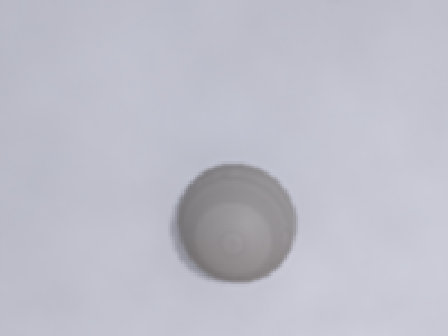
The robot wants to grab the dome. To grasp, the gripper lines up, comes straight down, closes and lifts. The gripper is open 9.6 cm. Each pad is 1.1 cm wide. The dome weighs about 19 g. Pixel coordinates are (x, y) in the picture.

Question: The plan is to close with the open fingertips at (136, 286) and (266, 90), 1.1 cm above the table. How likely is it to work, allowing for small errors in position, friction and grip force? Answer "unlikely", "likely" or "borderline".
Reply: unlikely
